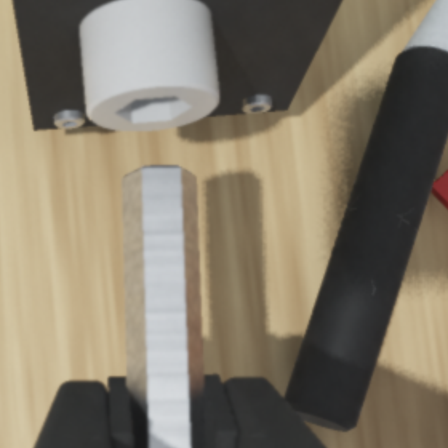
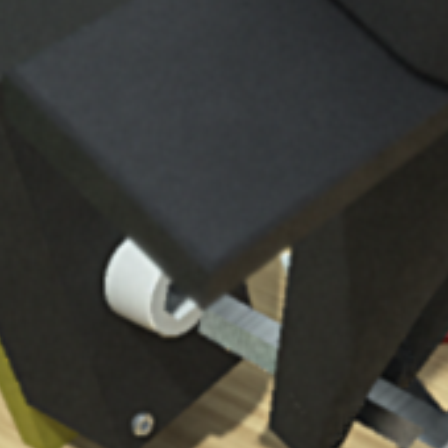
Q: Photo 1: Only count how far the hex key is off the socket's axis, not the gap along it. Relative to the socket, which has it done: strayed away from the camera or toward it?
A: away

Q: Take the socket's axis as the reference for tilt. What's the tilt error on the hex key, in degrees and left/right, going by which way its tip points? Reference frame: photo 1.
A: 3.5° right

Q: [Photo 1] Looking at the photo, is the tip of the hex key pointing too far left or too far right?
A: It's pointing too far right.

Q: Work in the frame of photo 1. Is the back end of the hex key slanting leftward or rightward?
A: It slants leftward.
